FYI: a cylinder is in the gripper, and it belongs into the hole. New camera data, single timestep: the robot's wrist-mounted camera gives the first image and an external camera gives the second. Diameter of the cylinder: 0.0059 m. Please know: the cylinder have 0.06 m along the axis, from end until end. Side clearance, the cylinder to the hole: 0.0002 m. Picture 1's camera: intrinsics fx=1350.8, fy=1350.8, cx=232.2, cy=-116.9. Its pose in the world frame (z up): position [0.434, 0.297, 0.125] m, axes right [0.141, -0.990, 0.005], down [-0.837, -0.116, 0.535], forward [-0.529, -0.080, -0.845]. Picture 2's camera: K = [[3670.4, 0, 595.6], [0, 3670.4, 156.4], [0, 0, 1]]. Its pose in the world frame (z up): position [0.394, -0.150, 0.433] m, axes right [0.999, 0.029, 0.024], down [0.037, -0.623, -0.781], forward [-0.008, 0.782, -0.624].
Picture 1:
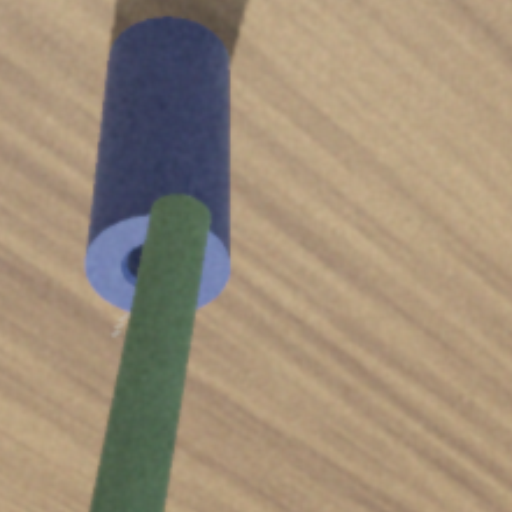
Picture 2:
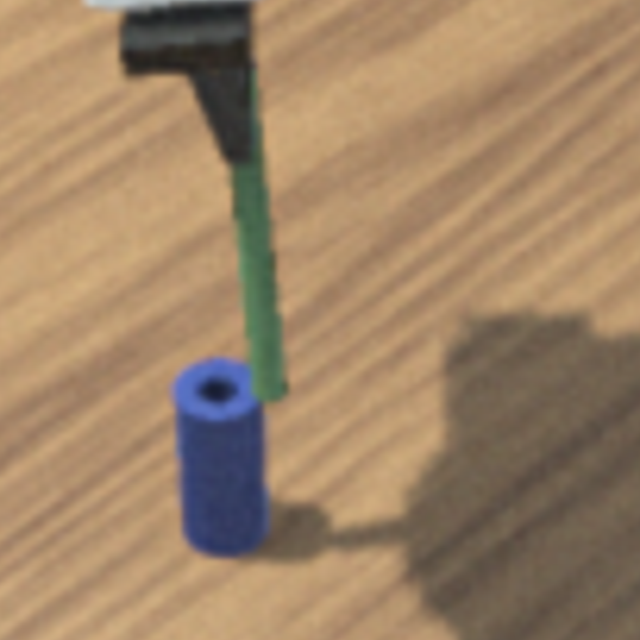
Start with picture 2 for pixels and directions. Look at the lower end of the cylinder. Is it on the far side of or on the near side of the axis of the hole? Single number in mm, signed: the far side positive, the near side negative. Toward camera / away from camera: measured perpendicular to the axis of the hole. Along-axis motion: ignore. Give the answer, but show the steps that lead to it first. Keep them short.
Picture 2: tip at (270, 394), hole at (218, 388)
Picture 1: tip at (181, 211), hole at (157, 267)
Let g be the gap along the axis, d the offset away from picture 2's camera, and s the offset to the right in picture 2
s ≈ 8.3 mm
In picture 2 it looks -1.4 mm out along the axis: 0.74 g + 0.67 d - 0.01 s = -1.4
In picture 1 it looks 2.0 mm across the axis (right is positive): -1.0 d - 0.06 s = 2.0
Solving: g = 0.5 mm, d = -2.5 mm
=> -2.5
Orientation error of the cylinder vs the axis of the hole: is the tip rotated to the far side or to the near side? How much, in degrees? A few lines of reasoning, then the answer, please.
If it were straight, the cylinder would be seen about 48° from end-on
It's seen about 54° from end-on
Its back end leans 54 - 48 = 6° to the far side, so its tip points to the near side
=> 6° to the near side
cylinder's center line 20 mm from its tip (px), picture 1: (148, 393)
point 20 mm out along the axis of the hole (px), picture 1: (148, 444)
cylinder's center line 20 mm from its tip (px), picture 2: (259, 292)
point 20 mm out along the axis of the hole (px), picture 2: (213, 295)
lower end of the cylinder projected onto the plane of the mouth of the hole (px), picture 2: (270, 396)
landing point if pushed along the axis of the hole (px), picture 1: (181, 208)
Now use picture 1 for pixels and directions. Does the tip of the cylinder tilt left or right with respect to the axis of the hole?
right
